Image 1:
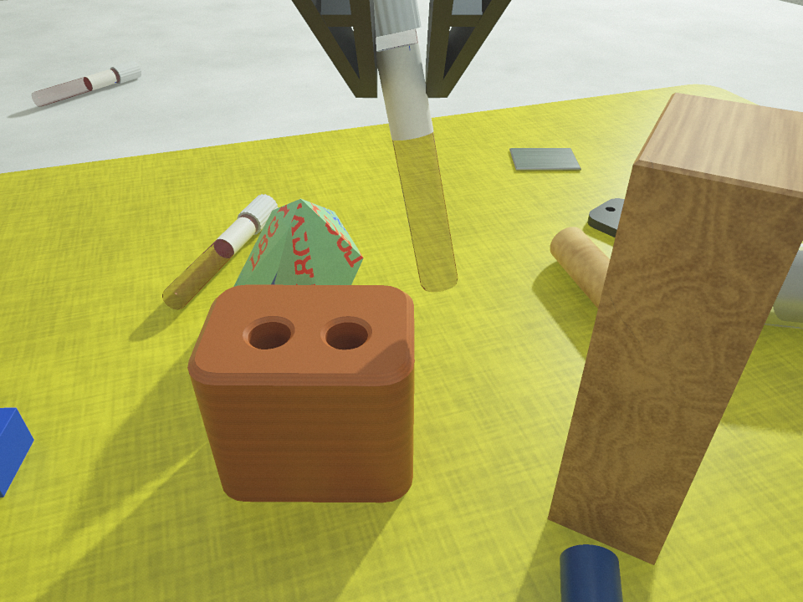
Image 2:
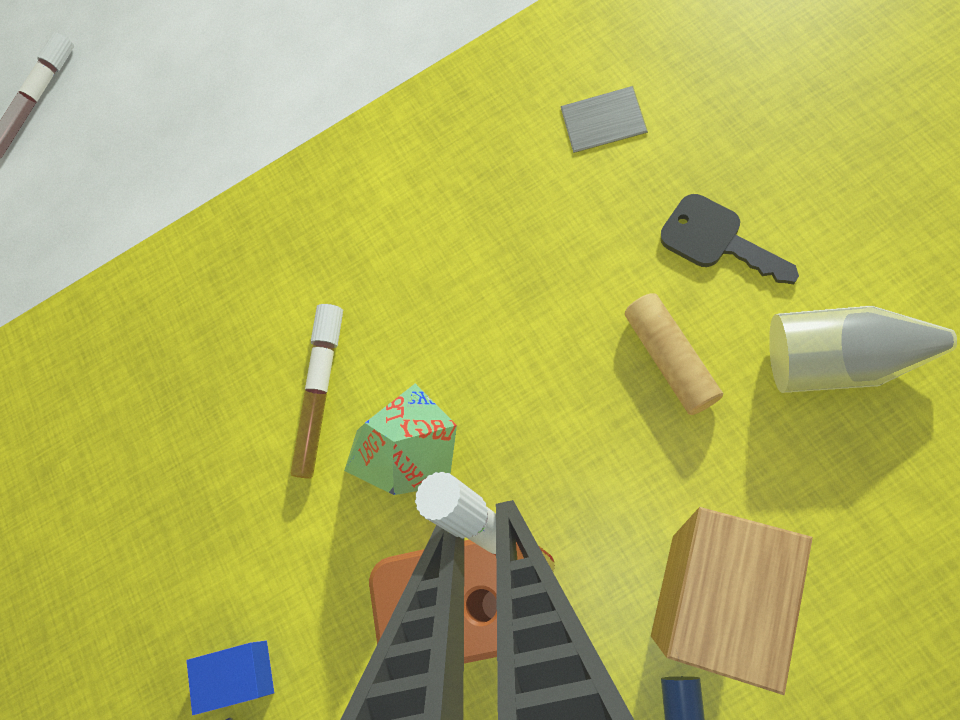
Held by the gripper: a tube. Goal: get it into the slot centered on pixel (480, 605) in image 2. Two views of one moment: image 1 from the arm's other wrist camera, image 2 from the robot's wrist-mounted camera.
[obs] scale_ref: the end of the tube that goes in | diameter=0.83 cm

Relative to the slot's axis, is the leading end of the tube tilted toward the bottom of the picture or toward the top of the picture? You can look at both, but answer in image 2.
Down
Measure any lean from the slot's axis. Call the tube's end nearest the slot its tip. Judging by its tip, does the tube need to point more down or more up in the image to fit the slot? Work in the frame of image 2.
up
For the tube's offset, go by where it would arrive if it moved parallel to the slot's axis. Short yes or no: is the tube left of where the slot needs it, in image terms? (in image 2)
No
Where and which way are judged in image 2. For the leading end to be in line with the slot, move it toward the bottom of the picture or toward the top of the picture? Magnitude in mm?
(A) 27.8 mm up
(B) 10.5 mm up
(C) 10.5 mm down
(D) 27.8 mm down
C
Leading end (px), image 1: (439, 284)
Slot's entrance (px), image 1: (346, 332)
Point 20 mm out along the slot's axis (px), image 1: (340, 255)
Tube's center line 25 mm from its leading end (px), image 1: (419, 172)
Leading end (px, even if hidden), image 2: (541, 566)
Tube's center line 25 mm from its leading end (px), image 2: (509, 544)
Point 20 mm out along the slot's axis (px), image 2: (467, 606)
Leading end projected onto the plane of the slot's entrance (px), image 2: (544, 567)
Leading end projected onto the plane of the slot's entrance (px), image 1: (438, 313)
